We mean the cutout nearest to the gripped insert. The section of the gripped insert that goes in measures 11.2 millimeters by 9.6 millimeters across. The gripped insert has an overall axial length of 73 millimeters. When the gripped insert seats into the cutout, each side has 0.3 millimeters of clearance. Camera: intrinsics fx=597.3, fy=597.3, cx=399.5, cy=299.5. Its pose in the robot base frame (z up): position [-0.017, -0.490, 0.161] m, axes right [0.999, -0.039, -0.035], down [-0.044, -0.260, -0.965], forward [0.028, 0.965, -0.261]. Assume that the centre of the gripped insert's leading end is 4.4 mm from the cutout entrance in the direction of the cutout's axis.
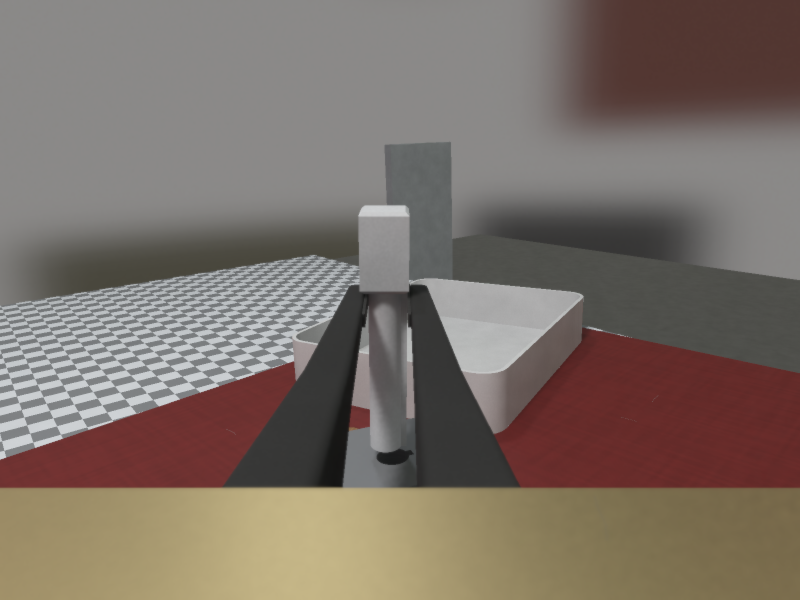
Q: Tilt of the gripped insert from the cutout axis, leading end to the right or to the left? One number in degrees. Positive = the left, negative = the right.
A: 2.0

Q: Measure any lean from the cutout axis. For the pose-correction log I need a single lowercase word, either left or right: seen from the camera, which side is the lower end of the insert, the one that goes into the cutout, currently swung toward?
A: left

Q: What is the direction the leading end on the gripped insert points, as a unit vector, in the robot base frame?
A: [-0.04, 0.04, -1.00]

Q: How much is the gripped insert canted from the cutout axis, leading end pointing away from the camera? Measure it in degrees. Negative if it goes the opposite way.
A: 2.5

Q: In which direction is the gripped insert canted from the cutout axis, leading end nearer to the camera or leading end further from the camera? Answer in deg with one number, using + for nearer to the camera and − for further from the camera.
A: -2.5

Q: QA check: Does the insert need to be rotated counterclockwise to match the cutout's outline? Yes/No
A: Yes

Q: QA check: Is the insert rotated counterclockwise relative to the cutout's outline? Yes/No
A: No

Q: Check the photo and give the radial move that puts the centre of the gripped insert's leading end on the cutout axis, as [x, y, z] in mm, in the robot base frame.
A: [1.9, -0.1, 0.0]

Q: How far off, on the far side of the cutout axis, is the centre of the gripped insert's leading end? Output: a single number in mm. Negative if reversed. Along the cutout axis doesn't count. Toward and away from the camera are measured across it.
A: 0.1

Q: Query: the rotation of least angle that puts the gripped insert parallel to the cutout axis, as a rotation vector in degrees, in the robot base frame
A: [-2, -2, 0]
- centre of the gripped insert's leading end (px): (385,443)
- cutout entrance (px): (392,456)
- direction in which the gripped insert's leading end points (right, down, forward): [0.00, 0.95, 0.30]
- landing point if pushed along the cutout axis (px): (386,456)
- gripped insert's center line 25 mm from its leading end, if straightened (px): (382,368)
